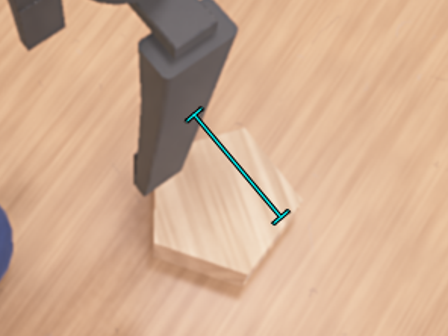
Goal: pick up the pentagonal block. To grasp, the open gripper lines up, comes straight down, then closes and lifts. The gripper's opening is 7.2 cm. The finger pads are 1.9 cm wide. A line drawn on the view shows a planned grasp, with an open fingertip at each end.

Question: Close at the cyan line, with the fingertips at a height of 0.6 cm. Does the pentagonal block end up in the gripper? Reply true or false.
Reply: false
